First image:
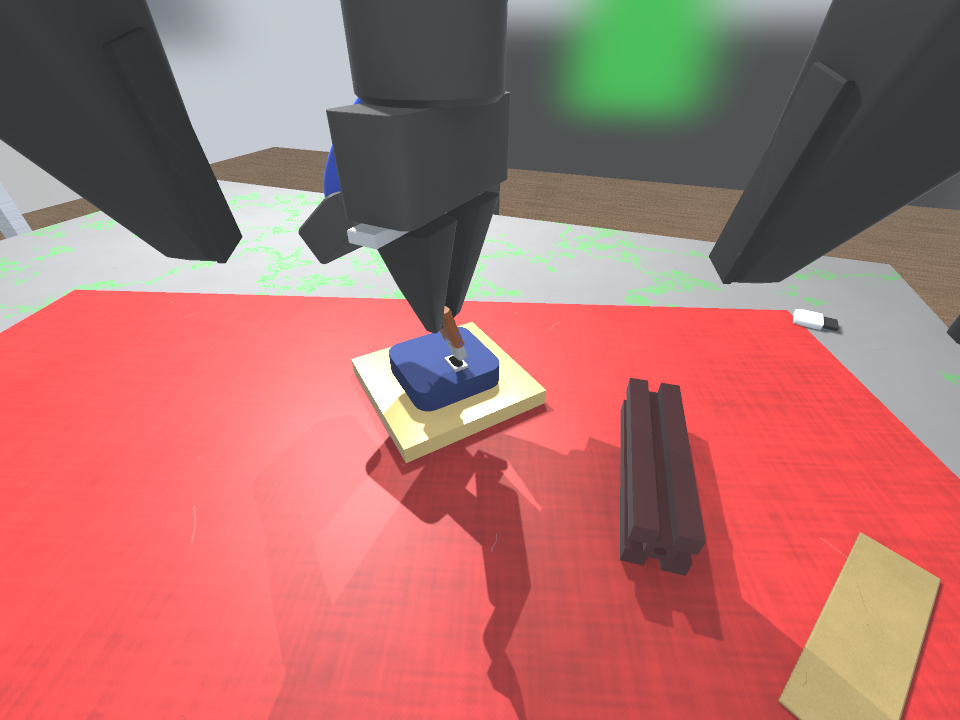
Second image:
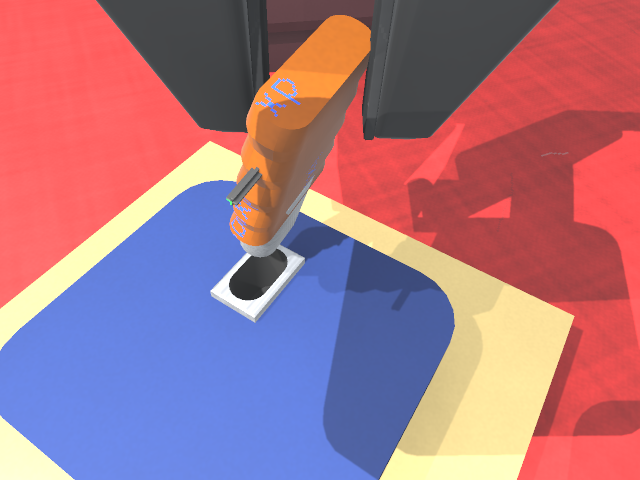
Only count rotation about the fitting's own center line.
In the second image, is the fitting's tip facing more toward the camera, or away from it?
away

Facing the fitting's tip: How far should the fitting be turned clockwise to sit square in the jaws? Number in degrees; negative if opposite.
29

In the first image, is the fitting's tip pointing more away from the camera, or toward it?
away
